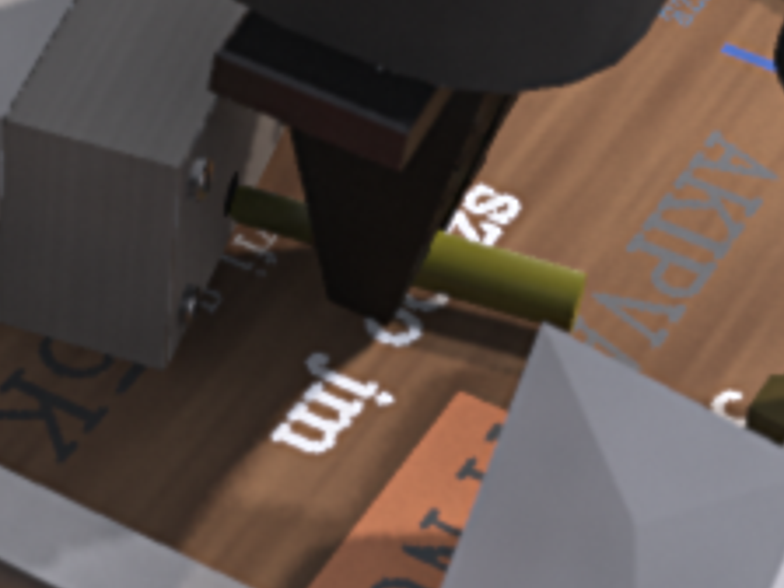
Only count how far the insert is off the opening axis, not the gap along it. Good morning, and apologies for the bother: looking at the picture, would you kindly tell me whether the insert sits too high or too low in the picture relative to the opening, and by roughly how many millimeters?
Too low, by 1 mm
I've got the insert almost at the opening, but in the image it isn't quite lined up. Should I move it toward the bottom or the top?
top
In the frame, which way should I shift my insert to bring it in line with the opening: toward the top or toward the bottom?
top
